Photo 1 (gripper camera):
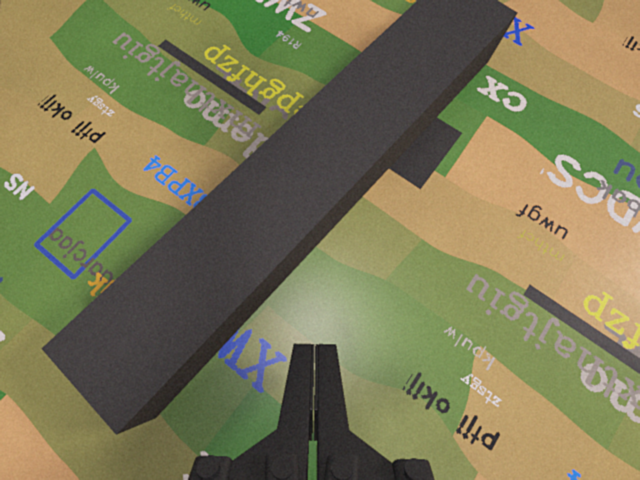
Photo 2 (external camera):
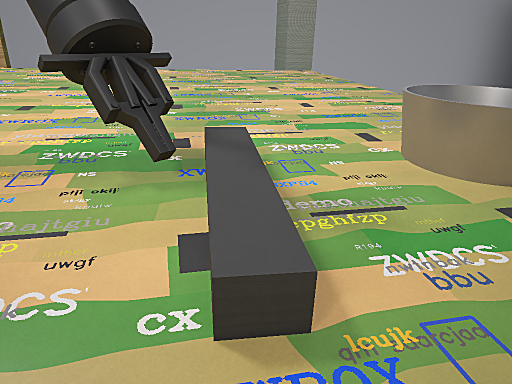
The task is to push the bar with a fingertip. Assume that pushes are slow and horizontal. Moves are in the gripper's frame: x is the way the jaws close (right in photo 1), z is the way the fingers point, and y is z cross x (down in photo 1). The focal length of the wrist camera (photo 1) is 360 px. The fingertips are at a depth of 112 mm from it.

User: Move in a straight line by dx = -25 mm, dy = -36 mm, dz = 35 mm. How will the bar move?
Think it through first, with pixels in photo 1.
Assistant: The push goes from (314, 358) to (245, 207).
In photo 1, it goes mostly up.
The center of mass is at (318, 171). Projected to the push's height, it's at (318, 164).
The push's line passes left of the center of mass.
Pushing up, left of the center of mass, turns it clockwise.
Answer: It slides, and turns clockwise by about 15° (seen from above).
